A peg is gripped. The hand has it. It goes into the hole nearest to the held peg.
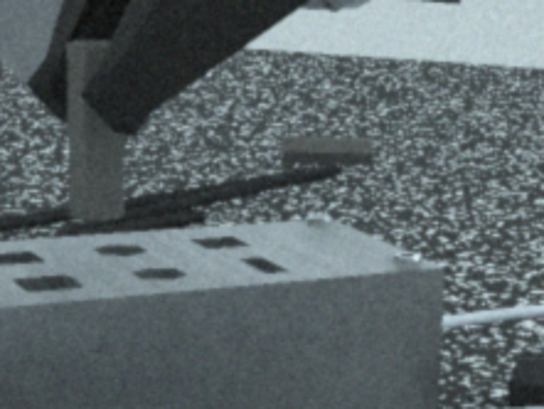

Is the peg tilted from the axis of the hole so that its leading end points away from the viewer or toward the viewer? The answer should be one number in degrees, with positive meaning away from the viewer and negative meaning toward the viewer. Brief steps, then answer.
If it were straight, the peg would be seen about 78° from end-on
It's seen about 78° from end-on
Its top leans 78 - 78 = 0°
So: 0

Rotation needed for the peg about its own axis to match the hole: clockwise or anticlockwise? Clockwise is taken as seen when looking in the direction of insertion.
clockwise

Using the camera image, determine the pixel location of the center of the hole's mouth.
(120, 250)

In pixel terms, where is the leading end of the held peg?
(97, 215)

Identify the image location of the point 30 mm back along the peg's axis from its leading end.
(95, 61)

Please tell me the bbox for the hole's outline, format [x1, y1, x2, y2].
[93, 244, 147, 256]

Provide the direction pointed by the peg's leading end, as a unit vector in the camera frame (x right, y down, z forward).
[-0.05, 0.96, 0.26]

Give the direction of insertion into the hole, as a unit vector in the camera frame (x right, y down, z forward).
[-0.05, 0.96, 0.26]

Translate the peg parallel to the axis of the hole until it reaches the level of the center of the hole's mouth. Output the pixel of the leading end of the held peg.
(97, 251)

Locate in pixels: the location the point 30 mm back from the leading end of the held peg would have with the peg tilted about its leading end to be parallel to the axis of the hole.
(95, 61)
